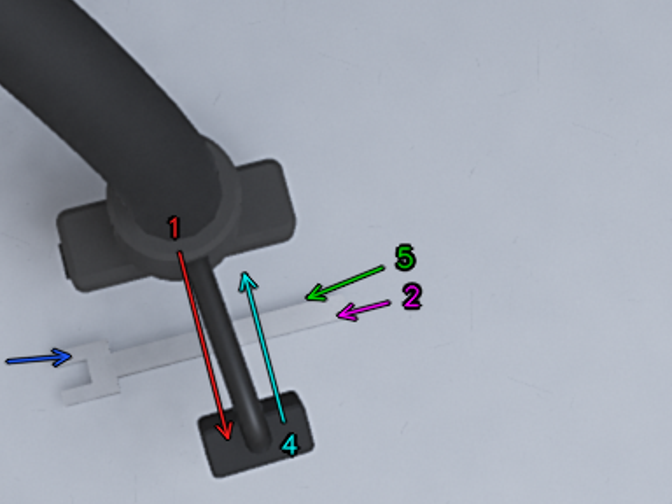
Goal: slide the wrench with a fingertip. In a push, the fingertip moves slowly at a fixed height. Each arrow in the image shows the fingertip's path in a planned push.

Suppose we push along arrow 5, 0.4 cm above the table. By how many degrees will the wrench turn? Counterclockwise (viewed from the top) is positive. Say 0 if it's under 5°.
0
